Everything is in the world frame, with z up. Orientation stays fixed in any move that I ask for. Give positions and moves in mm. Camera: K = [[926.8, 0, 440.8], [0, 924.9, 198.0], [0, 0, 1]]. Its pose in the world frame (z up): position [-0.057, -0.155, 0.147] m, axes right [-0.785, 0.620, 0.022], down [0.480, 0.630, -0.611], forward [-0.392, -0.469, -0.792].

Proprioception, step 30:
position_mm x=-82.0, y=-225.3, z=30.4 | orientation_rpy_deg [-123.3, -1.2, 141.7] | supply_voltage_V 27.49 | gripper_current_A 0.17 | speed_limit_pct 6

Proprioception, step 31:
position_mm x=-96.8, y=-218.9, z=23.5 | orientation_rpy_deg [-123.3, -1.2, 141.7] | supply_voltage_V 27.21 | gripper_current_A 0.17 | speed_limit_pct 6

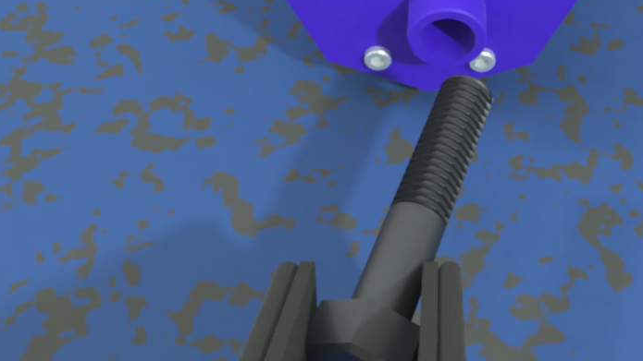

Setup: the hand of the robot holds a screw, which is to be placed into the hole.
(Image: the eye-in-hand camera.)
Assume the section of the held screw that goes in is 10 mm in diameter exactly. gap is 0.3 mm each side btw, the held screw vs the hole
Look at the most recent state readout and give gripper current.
0.17 A
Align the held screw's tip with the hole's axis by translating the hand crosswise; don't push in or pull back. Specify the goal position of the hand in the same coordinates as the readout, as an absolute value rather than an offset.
x=-94.0, y=-221.1, z=24.1
